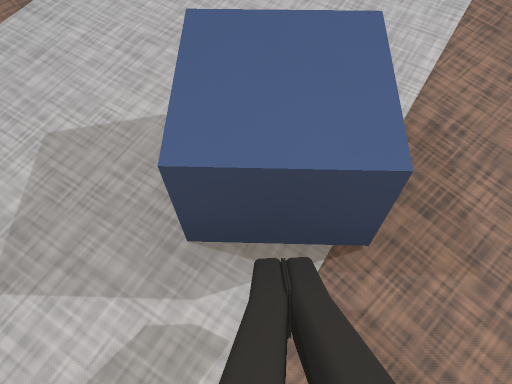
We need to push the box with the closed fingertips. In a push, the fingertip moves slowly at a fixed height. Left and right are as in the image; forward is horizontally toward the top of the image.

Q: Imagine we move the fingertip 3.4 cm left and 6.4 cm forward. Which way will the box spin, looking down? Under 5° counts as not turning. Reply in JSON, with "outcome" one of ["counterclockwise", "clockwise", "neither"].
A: {"outcome": "clockwise"}
